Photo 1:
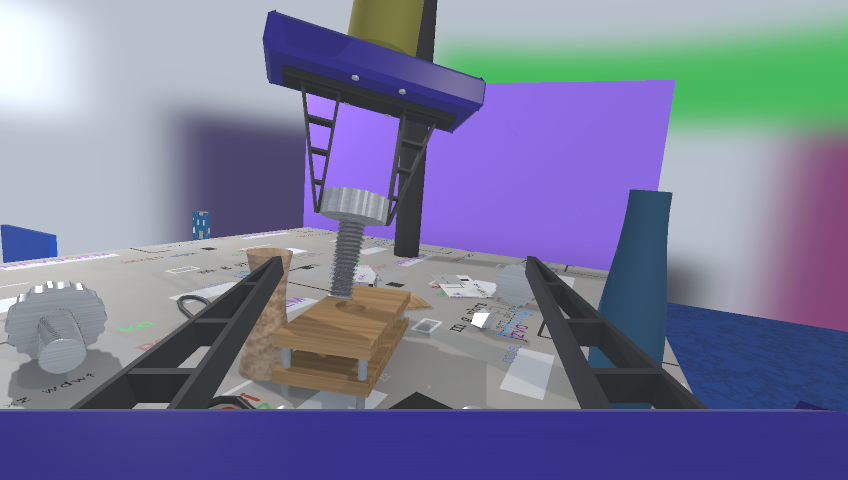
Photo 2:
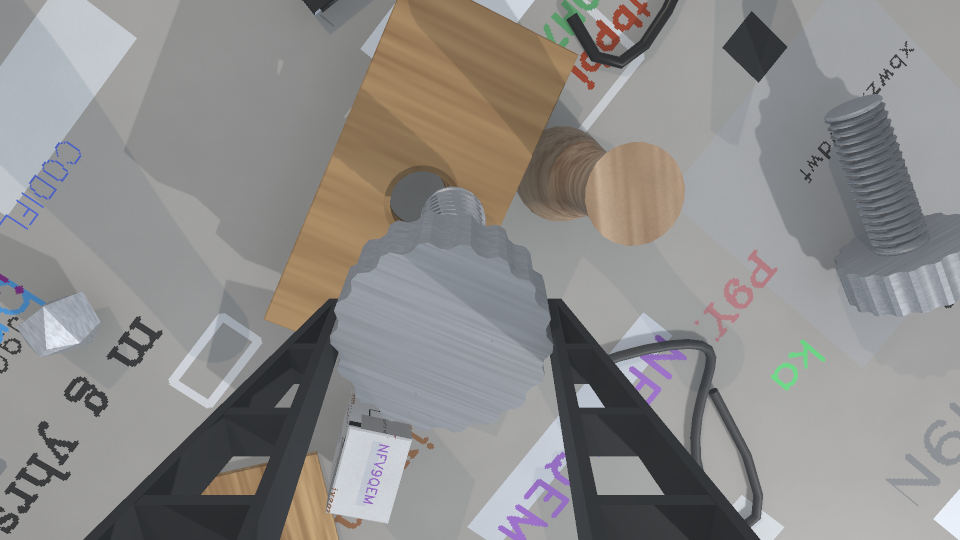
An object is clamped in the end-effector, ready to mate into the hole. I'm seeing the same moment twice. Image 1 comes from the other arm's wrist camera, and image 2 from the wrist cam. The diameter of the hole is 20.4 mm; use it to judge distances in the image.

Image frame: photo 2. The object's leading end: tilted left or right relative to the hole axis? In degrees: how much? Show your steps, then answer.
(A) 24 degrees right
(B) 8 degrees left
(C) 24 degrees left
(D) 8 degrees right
Leading end at (453, 215)
50 mm back along its center line: (446, 291)
If it were straight, that would be at (475, 242)
The difference has a component of 28.4 px left
At about 4.09 px/mm, that's 28.4 / 4.09 = 6.9 mm
Its rear end leans asin(6.9 / 50) = 8° that way, so its leading end points right
=> D
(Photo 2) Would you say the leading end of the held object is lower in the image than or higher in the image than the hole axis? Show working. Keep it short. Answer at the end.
Leading end at (453, 215), hole at (422, 204)
Gap along the axis ≈ 4.8 mm
Pushed straight in, it lands at (451, 213)
Its miss has a component of 9.7 px down in the image
Scale that way ≈ 3.17 px/mm
Offset = 9.7 / 3.17 = 3.1 mm
=> lower
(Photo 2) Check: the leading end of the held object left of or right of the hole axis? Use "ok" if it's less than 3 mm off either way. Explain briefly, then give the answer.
Leading end at (453, 215), hole at (422, 204)
Gap along the axis ≈ 4.8 mm
Pushed straight in, it lands at (451, 213)
Its miss has a component of 28.9 px right
Scale that way ≈ 3.18 px/mm
Offset = 28.9 / 3.18 = 9.1 mm
=> right
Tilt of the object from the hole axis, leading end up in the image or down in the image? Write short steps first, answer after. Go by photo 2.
Leading end at (453, 215)
50 mm back along its center line: (446, 291)
If it were straight, that would be at (475, 242)
The difference has a component of 50.7 px down in the image
At about 4.03 px/mm, that's 50.7 / 4.03 = 12.6 mm
Its rear end leans asin(12.6 / 50) = 15° that way, so its leading end points up in the image
=> up
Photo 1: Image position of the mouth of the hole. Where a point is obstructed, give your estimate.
(352, 305)
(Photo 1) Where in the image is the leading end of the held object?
(339, 298)
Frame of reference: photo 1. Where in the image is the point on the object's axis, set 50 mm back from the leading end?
(351, 228)
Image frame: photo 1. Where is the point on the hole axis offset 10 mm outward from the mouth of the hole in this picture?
(353, 292)
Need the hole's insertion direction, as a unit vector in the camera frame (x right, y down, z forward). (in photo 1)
[-0.08, 0.99, 0.15]
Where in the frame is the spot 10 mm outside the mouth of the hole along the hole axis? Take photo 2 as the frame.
(425, 208)
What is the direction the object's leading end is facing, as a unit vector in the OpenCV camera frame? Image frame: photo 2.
[0.00, -0.44, 0.90]
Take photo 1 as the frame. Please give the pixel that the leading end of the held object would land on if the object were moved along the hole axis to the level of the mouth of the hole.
(339, 304)
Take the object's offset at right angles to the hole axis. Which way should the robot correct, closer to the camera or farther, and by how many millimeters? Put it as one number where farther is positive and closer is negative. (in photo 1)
-2.1 mm
